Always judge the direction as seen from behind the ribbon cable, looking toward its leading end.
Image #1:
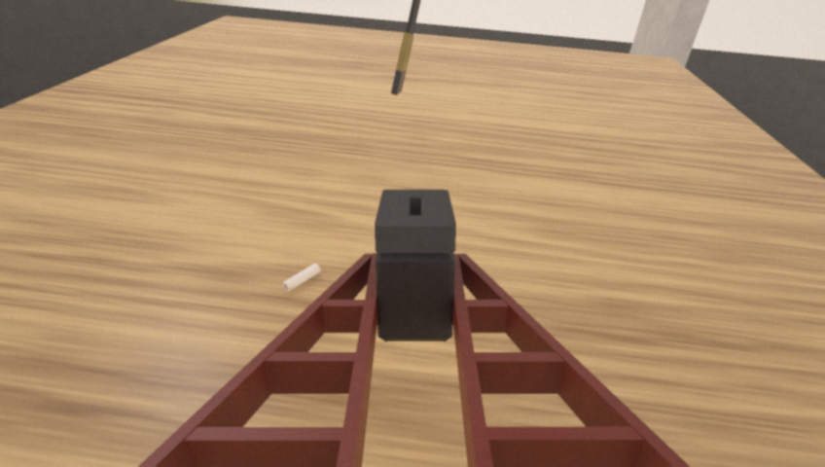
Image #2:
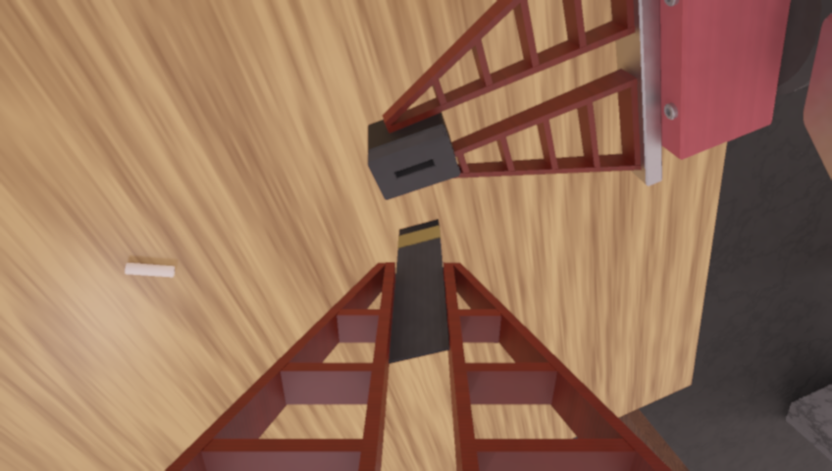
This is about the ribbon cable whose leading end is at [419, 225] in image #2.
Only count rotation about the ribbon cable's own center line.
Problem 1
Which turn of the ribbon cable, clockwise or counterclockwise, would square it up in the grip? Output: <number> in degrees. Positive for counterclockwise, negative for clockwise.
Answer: -17
